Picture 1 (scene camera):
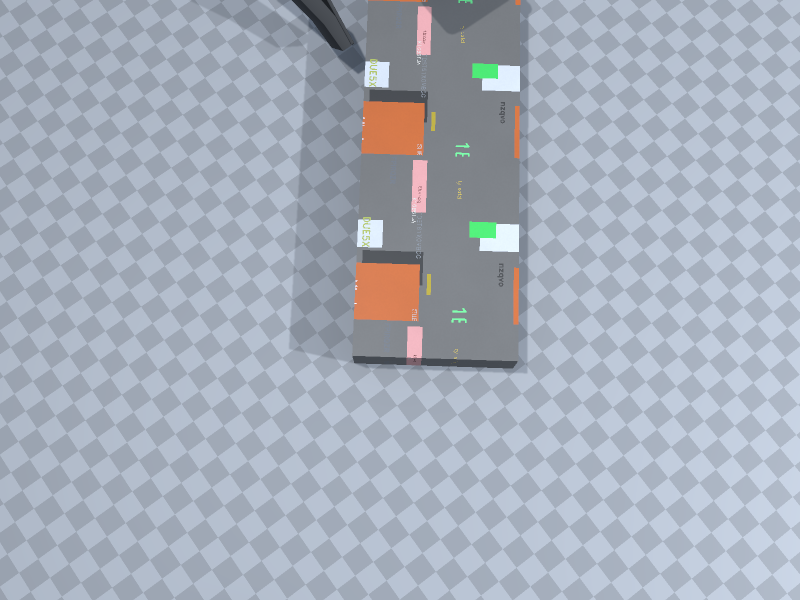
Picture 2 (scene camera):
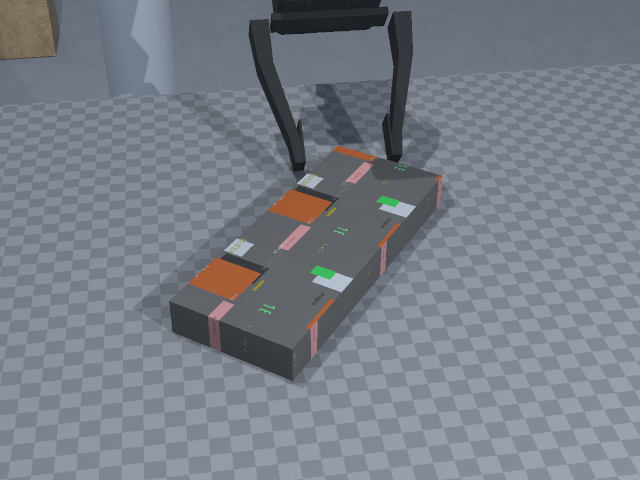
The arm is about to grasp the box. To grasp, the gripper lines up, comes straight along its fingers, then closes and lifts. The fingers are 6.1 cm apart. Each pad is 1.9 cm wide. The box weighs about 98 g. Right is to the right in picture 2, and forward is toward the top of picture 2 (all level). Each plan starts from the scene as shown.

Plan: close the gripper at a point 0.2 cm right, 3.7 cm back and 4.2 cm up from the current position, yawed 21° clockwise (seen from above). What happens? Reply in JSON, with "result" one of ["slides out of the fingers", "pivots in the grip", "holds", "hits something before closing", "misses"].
{"result": "misses"}

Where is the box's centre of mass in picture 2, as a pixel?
[318, 247]

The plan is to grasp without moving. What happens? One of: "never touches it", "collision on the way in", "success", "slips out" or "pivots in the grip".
slips out
